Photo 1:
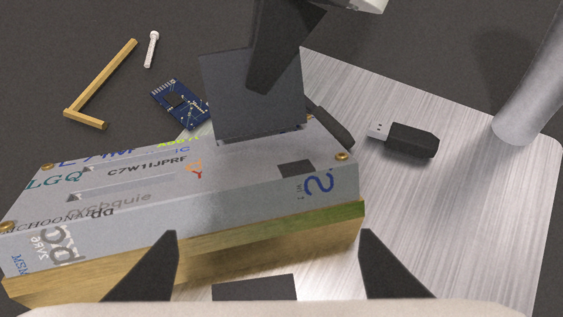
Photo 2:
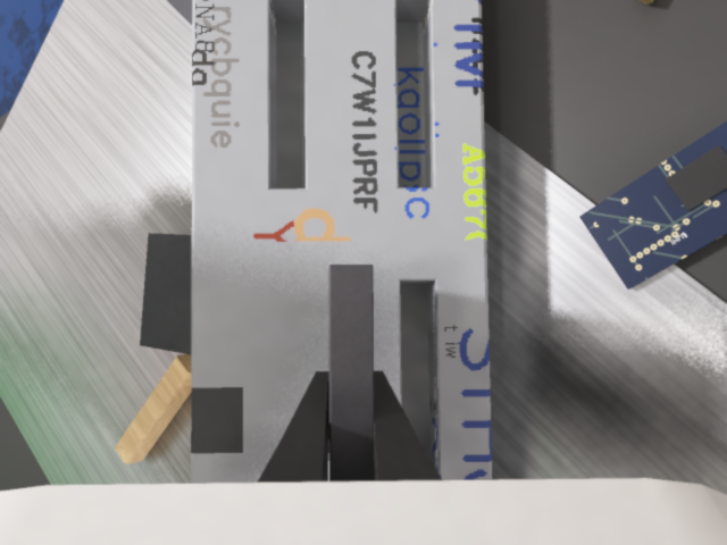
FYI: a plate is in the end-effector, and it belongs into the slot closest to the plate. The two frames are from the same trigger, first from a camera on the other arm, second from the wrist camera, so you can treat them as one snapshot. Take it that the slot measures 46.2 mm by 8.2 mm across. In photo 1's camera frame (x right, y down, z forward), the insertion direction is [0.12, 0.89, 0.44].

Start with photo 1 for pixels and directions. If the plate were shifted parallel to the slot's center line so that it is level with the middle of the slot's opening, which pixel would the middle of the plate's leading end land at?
(263, 146)
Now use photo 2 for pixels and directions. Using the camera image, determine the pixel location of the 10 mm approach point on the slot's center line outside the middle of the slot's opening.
(424, 387)
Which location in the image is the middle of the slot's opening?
(419, 381)
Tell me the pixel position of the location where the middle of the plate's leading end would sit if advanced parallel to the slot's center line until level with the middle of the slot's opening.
(345, 377)
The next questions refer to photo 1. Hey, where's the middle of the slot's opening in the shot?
(260, 134)
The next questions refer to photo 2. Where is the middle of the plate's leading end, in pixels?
(344, 382)
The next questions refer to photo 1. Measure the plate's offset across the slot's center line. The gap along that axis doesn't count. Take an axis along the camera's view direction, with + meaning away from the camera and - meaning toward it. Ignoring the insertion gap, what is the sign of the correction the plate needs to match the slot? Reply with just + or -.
+
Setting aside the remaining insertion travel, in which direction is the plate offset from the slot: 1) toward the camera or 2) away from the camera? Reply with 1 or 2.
1
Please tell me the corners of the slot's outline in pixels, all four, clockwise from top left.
(216, 140), (300, 124), (304, 129), (217, 146)
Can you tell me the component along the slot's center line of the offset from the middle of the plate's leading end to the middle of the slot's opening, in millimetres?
9
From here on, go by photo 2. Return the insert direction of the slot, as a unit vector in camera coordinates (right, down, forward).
[-0.02, 0.06, 1.00]
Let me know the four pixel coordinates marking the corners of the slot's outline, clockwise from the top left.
(400, 280), (435, 280), (439, 485), (403, 485)
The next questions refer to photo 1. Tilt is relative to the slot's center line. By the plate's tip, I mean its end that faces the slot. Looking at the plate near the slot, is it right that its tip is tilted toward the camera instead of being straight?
Yes
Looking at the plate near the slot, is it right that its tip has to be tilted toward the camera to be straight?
No
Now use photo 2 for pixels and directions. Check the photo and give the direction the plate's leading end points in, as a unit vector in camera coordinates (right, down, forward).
[-0.06, 0.06, 1.00]
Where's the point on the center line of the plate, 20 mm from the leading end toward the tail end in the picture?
(347, 395)
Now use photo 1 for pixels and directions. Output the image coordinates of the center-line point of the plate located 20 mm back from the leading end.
(254, 89)
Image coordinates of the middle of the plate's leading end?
(261, 129)
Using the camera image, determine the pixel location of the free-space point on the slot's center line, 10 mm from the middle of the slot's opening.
(257, 116)
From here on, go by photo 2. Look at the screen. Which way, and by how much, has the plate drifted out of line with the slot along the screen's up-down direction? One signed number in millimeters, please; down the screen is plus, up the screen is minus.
-1 mm
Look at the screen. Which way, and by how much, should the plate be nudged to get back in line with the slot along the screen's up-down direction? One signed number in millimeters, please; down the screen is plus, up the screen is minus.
+1 mm
